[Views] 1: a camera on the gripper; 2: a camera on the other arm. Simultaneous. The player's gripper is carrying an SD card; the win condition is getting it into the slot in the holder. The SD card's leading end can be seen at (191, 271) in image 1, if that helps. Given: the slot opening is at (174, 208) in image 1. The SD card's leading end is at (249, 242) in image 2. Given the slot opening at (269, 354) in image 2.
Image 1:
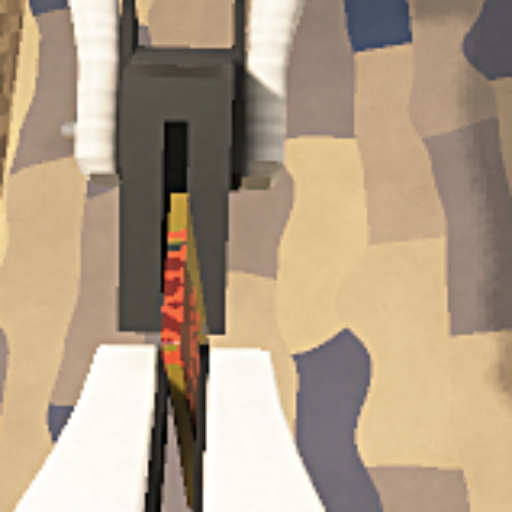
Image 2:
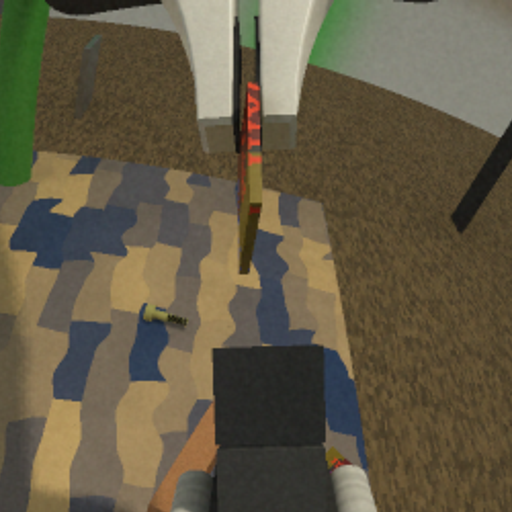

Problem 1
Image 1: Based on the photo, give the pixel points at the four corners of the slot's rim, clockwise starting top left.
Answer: (164, 120), (188, 120), (184, 294), (160, 293)

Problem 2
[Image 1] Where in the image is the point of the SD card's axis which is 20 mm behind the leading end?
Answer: (187, 364)

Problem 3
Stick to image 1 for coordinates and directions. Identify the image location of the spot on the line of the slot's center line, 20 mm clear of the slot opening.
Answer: (168, 241)

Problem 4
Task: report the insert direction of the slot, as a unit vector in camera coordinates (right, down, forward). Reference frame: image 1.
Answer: [-0.01, -0.25, 0.97]

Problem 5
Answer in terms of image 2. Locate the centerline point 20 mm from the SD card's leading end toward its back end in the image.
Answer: (247, 162)

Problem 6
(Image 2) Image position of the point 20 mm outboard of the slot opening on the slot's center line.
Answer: (266, 242)

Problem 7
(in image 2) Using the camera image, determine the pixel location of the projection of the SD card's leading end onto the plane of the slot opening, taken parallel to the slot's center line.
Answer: (252, 355)

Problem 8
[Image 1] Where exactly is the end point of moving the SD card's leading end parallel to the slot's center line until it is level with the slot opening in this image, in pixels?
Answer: (194, 233)

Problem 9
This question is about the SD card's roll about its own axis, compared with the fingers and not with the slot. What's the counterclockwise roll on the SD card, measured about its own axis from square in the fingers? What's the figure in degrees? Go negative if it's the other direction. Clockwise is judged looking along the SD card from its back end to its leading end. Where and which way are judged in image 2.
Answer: +8

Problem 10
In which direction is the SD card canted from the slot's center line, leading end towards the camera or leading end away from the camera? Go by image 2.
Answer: towards

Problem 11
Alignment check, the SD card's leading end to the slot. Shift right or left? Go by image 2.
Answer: right

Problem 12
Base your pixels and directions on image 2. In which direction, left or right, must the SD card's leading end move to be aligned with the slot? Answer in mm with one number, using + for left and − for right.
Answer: -3.0

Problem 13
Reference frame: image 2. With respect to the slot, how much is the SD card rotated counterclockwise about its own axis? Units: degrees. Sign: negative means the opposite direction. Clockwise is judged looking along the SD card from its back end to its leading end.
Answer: +8

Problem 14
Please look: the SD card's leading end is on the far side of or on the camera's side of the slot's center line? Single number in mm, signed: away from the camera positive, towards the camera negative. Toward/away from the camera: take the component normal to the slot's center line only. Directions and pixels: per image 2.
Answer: +3.7

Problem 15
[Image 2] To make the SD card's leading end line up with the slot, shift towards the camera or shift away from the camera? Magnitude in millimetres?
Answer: 3.7 mm towards
